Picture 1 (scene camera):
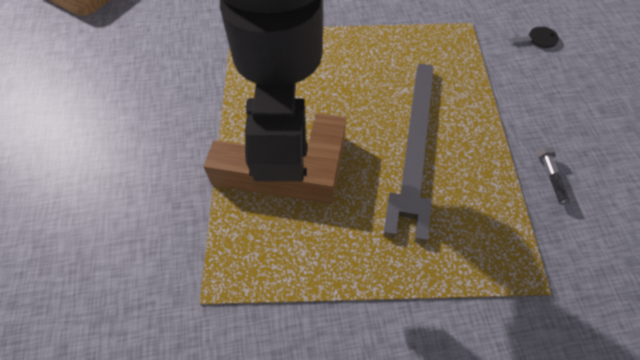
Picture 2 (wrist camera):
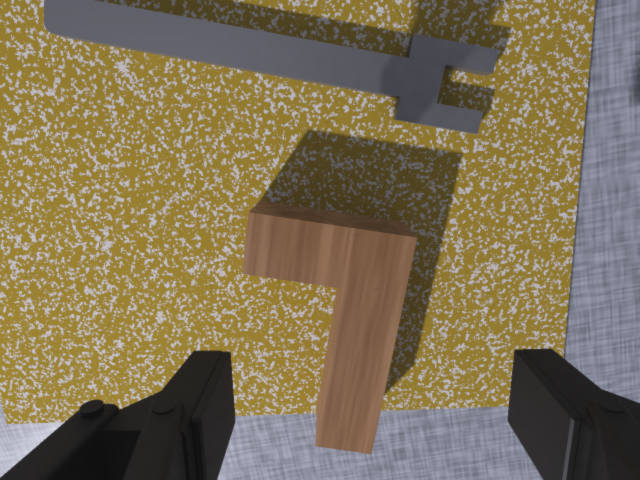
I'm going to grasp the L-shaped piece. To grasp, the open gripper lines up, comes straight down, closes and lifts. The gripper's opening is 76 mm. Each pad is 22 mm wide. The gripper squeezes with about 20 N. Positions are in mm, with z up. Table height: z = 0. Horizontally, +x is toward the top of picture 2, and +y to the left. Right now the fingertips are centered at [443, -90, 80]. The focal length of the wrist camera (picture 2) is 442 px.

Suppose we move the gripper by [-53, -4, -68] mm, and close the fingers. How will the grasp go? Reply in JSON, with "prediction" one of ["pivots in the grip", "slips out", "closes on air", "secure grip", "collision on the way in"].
{"prediction": "secure grip"}

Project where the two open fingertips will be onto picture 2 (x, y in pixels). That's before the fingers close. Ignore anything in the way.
[278, 404] and [445, 403]

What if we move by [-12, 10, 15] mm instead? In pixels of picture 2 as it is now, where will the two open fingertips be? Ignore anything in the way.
[184, 464] and [489, 464]
